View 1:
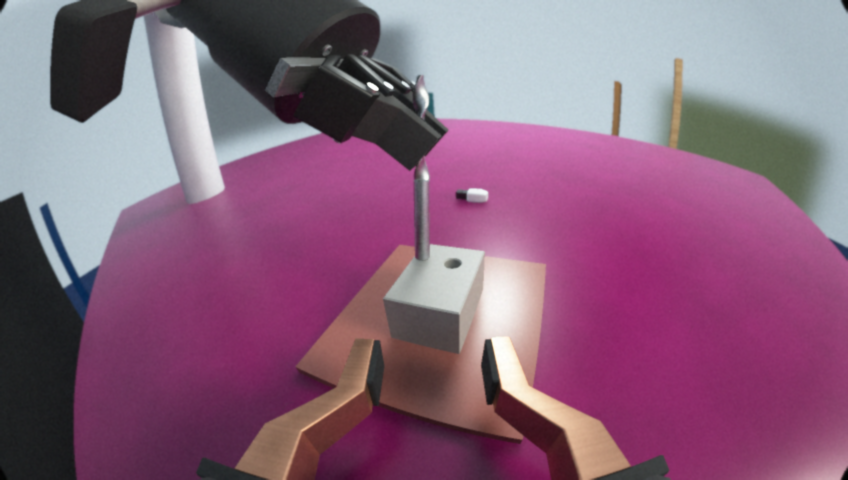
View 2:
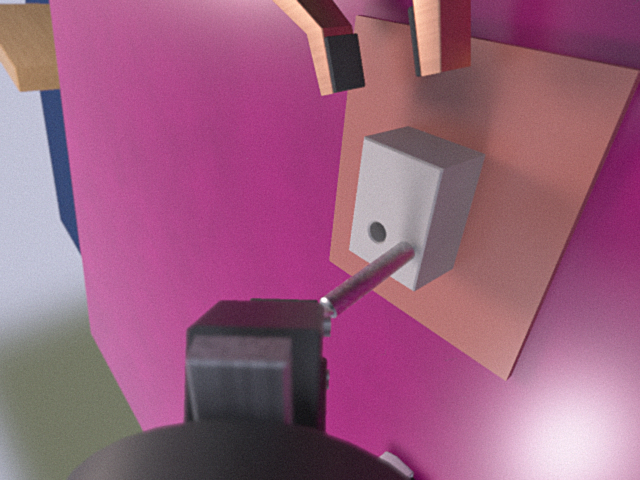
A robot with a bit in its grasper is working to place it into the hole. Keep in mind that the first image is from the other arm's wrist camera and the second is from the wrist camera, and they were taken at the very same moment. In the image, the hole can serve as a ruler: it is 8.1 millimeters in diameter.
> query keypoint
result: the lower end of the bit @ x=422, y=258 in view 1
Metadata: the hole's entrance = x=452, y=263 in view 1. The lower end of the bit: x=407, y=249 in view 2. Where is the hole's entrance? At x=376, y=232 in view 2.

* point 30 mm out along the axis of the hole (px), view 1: x=450, y=204
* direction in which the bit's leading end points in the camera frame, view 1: [0.01, 0.95, 0.31]
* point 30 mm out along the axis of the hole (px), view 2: x=315, y=259
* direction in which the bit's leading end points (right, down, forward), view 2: [0.74, -0.47, 0.49]
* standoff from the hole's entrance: 1 mm
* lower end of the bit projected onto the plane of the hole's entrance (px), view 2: x=409, y=248
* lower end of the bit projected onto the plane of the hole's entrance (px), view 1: x=422, y=259

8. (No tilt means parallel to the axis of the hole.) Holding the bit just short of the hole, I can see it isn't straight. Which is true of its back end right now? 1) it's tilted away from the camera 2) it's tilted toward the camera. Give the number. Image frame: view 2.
1

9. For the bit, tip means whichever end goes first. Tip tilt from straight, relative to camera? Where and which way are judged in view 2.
7.9° toward the camera.

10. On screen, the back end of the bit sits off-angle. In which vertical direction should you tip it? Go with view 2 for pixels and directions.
Up

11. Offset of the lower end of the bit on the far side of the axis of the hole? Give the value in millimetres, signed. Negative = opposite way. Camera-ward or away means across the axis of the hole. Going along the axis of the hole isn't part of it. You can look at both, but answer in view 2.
-11

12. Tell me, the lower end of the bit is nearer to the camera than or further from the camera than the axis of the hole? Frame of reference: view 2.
nearer

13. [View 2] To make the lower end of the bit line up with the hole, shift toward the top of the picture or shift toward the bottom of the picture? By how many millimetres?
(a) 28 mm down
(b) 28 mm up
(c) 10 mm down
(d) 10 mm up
d

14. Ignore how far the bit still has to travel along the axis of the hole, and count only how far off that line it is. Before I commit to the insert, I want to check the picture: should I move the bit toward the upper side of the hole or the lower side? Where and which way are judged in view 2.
Move it toward the upper side in the picture.

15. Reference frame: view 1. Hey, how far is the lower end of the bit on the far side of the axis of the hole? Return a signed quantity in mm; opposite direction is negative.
5

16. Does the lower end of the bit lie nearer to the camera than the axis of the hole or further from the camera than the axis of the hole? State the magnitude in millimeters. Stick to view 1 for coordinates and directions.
5 mm further
